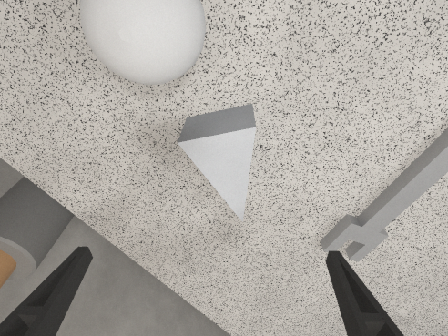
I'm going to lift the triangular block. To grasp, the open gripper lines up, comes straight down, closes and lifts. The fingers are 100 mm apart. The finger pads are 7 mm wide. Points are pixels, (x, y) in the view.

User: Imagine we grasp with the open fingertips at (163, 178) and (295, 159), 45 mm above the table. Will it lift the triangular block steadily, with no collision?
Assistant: No
